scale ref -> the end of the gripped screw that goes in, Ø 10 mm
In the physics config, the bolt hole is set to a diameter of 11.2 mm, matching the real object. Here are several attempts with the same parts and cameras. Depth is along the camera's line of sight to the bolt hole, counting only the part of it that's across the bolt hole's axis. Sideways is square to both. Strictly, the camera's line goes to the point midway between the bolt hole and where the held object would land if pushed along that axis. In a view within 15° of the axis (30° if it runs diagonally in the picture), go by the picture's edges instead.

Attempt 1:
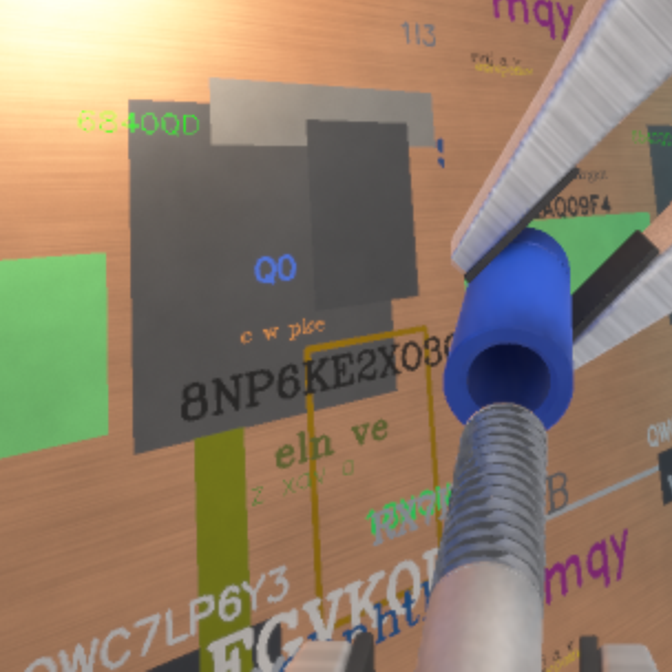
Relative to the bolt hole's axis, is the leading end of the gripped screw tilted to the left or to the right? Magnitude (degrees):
0.0 deg

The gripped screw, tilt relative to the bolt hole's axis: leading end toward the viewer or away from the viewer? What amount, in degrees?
0.0 deg

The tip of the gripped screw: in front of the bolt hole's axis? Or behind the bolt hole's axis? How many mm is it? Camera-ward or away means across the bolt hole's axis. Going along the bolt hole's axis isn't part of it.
in front, 2 mm

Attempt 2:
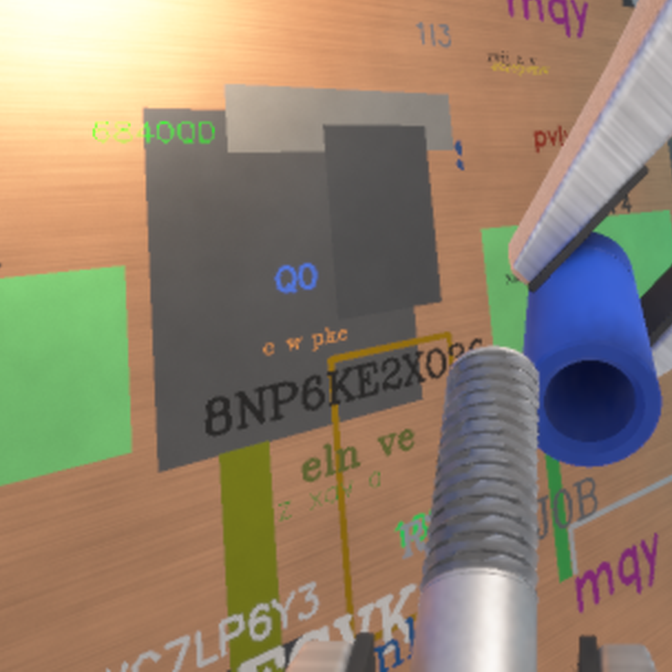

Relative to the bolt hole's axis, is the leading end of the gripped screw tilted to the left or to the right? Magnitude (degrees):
left, 1.7 deg

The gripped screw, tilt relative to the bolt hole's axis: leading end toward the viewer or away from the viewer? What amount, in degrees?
toward, 18.8 deg

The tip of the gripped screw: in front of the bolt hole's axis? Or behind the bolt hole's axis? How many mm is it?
in front, 8 mm

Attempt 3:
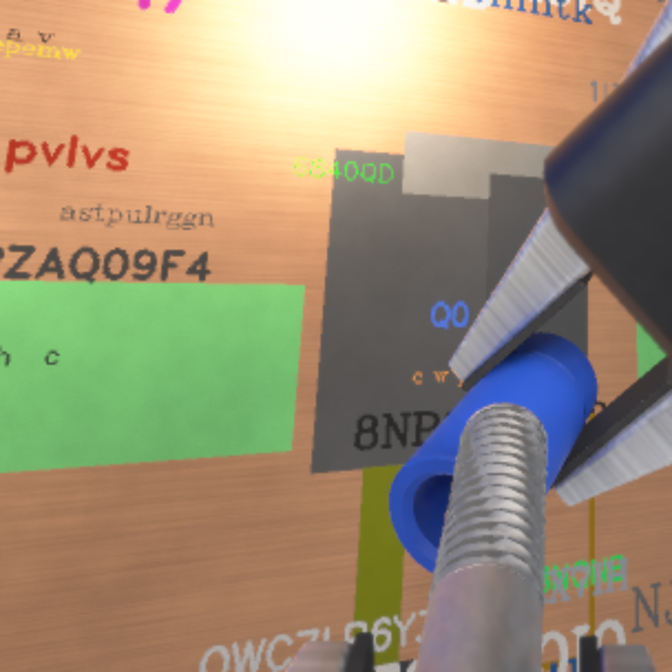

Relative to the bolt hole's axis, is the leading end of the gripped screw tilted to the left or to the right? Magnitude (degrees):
left, 17.6 deg

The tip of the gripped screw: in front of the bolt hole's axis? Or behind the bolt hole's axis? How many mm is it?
in front, 16 mm

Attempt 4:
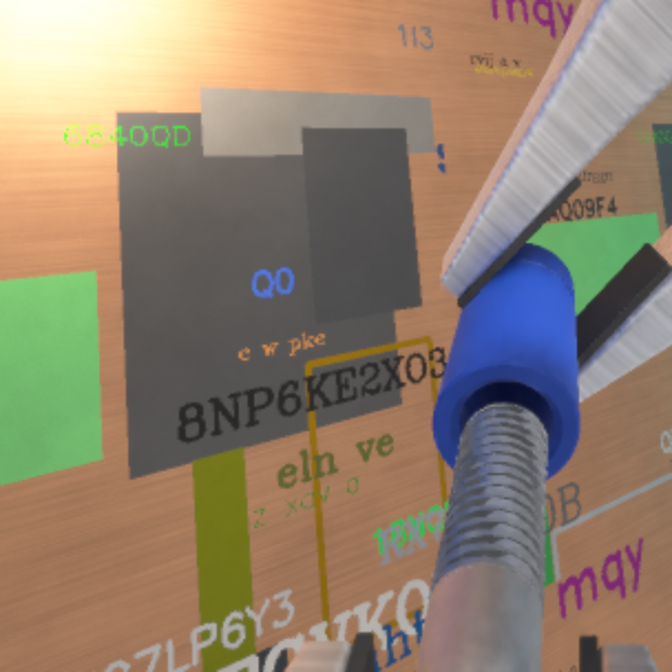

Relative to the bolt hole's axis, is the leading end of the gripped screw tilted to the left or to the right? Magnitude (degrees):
0.0 deg

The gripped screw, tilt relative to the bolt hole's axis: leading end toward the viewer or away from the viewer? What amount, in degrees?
0.0 deg

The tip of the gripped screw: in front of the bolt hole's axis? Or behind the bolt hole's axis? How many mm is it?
0 mm

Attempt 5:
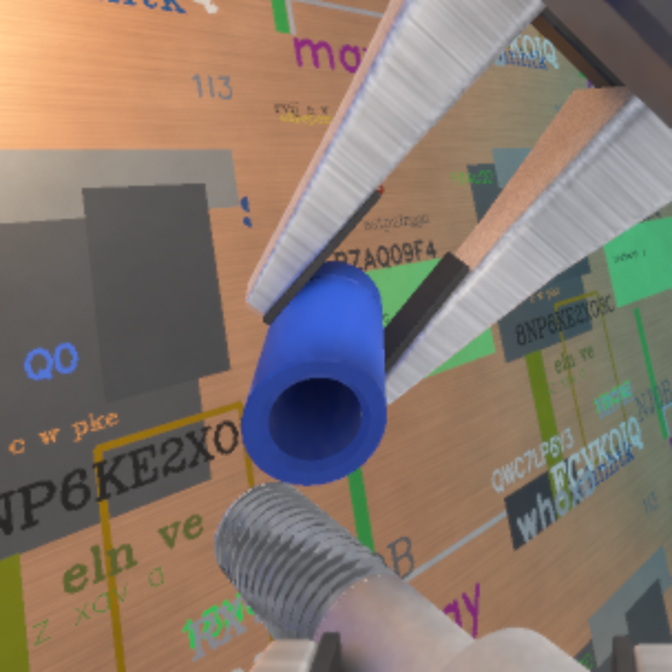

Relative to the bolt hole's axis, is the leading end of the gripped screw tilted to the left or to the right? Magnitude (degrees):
left, 26.0 deg

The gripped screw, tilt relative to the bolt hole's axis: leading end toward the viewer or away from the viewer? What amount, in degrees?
away, 14.1 deg

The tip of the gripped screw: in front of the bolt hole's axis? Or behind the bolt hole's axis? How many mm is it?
behind, 4 mm
